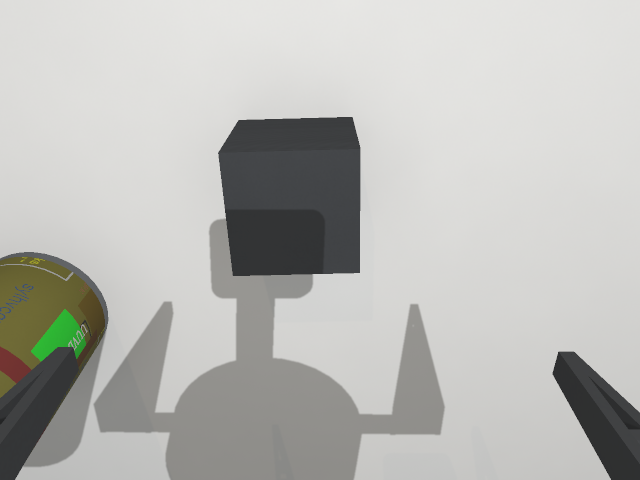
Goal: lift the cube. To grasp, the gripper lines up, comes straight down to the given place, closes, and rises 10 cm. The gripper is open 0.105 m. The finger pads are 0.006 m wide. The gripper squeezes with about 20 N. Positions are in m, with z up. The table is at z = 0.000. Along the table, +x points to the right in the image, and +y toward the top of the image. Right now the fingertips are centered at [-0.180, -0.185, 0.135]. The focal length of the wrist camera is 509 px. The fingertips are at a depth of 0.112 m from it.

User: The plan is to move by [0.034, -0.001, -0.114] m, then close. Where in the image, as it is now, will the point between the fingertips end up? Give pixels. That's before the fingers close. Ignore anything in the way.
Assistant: [399, 185]

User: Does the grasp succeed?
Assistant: No.
